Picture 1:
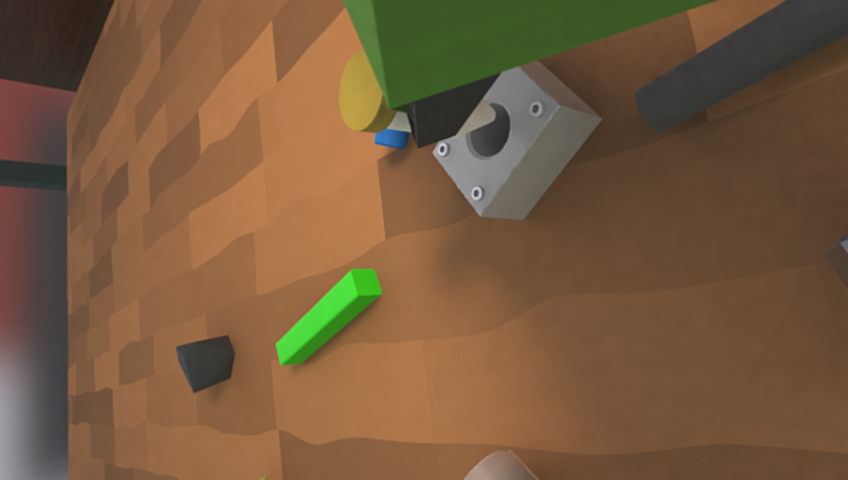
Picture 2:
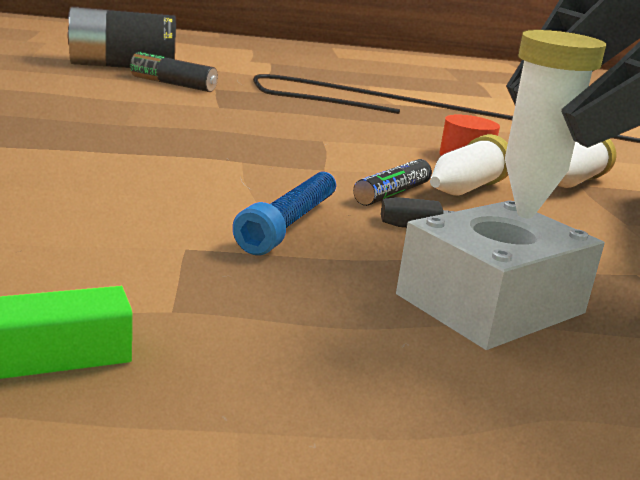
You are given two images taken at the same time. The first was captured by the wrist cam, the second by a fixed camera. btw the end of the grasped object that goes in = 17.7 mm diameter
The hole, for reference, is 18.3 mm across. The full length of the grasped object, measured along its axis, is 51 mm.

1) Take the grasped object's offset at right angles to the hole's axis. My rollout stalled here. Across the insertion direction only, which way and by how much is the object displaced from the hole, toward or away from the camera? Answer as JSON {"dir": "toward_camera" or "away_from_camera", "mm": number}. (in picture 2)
{"dir": "away_from_camera", "mm": 4.0}
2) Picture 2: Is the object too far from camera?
Yes
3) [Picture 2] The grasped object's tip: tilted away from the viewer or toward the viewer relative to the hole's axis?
Away
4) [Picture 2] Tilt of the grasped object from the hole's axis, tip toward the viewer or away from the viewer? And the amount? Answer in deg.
Away, 3 deg
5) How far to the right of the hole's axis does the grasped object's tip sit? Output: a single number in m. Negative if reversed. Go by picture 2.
+0.0045
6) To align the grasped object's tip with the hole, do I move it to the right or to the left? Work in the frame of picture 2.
Left
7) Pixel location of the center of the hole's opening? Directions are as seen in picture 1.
(487, 129)
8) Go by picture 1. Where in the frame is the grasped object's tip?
(490, 115)
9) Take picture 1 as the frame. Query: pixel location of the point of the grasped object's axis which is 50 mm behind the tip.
(362, 90)
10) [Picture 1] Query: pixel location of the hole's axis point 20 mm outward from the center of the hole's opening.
(444, 119)
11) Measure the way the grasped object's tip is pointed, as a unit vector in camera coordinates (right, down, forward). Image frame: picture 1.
[0.76, -0.02, 0.64]
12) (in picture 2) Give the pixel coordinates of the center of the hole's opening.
(505, 229)
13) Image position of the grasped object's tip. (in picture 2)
(525, 215)
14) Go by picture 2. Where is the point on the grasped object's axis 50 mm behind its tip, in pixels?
(563, 41)
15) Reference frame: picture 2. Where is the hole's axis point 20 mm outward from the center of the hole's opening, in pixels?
(520, 163)
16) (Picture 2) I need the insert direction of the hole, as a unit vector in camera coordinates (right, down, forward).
[-0.11, 0.91, 0.39]
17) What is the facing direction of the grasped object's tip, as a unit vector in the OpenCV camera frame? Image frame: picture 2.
[-0.08, 0.90, 0.43]
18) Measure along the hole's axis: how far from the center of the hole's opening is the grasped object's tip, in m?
0.0041 m
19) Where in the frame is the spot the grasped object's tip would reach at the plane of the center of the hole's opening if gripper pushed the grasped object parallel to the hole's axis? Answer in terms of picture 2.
(522, 228)
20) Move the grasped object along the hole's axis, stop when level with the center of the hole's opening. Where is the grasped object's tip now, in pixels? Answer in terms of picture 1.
(498, 117)
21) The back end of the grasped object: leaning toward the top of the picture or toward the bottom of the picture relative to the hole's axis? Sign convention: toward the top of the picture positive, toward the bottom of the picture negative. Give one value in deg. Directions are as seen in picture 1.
-3
